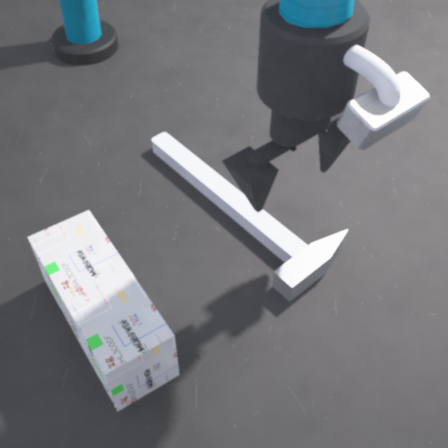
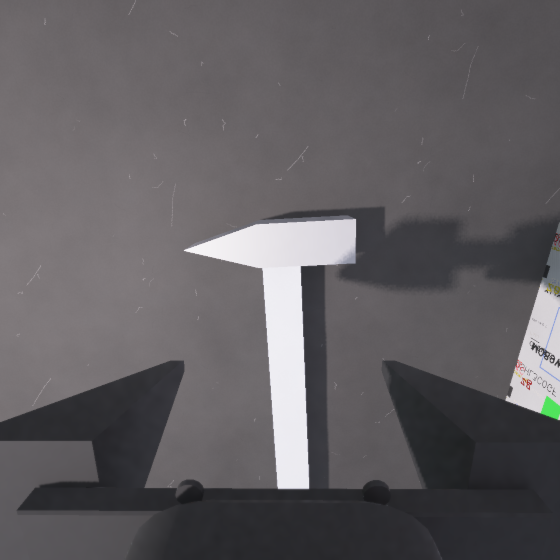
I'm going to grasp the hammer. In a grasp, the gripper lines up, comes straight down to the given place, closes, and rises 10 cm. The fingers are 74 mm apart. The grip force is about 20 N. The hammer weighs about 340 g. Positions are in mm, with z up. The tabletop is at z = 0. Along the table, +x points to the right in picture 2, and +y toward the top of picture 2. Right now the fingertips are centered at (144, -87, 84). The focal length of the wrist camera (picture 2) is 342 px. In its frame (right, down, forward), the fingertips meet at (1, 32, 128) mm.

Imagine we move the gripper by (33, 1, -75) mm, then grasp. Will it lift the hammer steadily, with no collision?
No.

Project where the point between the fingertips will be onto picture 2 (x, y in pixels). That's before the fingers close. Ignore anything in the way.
(339, 299)

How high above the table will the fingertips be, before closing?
9 mm

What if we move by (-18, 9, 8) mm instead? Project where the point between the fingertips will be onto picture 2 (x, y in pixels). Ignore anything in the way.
(229, 352)

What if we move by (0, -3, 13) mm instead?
(282, 393)

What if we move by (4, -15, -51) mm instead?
(290, 341)

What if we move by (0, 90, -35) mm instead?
(283, 122)

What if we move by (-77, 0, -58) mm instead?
(140, 310)

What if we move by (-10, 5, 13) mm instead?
(252, 372)

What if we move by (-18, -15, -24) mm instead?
(242, 368)

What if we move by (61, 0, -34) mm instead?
(413, 328)
